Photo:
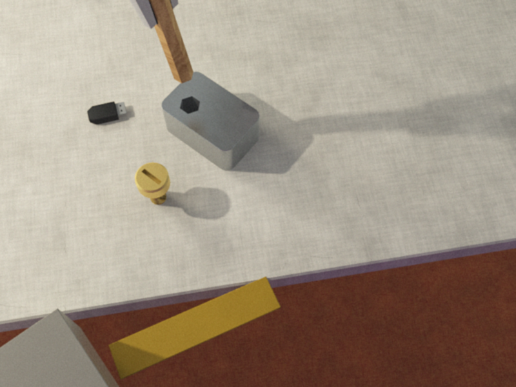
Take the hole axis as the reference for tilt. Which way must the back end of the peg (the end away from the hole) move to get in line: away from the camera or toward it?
Toward it

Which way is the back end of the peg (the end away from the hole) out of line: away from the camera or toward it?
Away from the camera

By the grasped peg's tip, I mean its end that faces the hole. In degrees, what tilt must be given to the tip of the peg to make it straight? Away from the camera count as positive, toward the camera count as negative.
+7°

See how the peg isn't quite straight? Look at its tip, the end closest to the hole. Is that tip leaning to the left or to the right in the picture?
Right
